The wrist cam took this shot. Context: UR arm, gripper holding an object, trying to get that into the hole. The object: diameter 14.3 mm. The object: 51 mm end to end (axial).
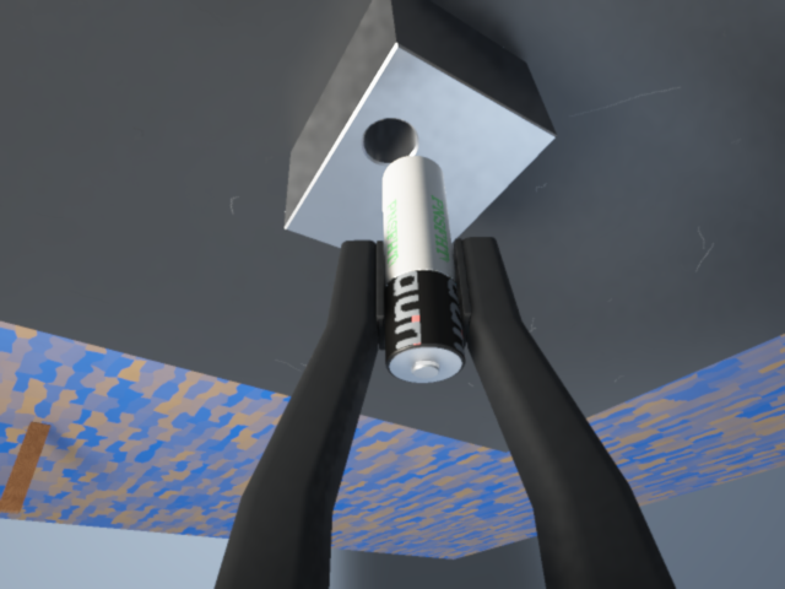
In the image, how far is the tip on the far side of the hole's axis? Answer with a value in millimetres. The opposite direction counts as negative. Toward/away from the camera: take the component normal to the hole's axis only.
-11

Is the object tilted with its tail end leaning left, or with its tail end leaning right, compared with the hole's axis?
left

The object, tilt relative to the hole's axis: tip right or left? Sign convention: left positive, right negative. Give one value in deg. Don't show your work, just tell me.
-3

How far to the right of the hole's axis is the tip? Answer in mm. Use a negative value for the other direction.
5

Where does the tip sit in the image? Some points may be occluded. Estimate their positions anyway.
[413, 179]

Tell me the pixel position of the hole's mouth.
[390, 143]

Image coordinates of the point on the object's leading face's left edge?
[383, 181]

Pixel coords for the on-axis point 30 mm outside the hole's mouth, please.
[397, 216]

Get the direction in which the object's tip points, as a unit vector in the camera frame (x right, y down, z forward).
[-0.02, -0.80, 0.60]

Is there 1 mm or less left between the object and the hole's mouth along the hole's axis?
no

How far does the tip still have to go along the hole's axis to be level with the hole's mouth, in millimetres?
29 mm

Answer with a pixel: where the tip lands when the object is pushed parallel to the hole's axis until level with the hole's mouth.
[404, 107]

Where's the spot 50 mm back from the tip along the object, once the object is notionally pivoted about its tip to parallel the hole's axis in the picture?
[437, 364]
